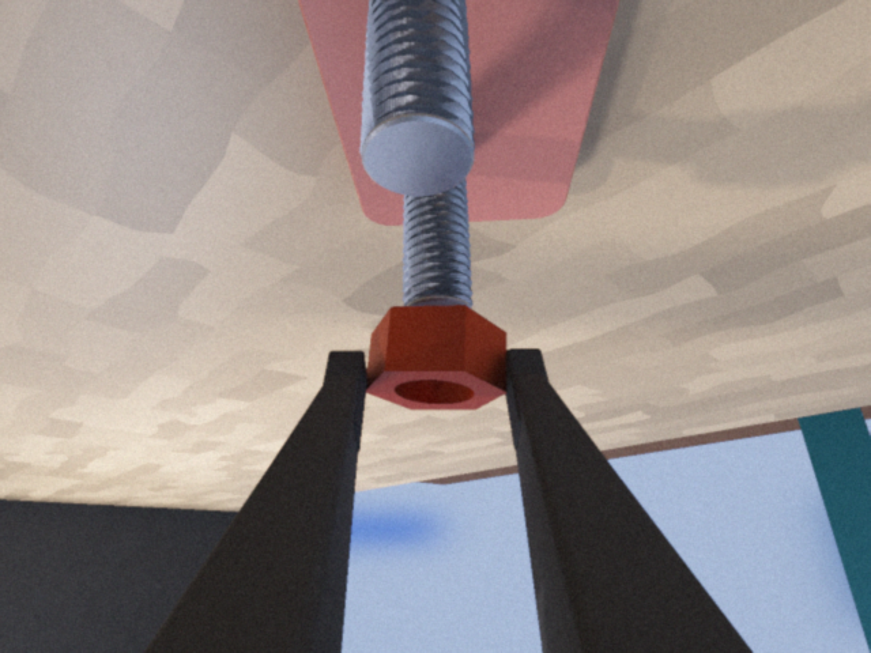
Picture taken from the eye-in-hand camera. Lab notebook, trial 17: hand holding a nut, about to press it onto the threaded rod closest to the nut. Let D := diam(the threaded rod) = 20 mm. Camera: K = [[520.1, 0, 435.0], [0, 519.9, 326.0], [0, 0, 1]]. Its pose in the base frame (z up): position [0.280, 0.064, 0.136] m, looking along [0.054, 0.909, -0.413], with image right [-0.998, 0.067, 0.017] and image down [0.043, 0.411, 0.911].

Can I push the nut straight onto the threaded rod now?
No. Tilt the nut's tail end 4° right, pivoting on its leading end. Move the nut 1.1 mm farther from the camera. Then slide it straight on.

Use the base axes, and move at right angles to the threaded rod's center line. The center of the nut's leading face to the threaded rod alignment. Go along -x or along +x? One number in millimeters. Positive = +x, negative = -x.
-0.2

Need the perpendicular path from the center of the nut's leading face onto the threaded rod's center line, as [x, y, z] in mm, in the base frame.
[-0.2, 1.1, 0.0]

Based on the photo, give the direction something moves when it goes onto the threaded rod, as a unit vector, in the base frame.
[0.00, 0.00, -1.00]
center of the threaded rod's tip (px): (438, 315)
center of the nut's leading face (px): (437, 332)
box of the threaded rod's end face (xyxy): [405, 300, 470, 328]
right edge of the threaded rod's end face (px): (470, 314)
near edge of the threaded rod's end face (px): (437, 300)
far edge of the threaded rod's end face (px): (438, 328)
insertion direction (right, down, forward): [-0.02, -0.91, 0.41]
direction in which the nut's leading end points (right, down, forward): [0.05, -0.91, 0.42]
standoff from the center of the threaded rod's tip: 5.6 mm
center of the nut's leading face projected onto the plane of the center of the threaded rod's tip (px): (437, 313)
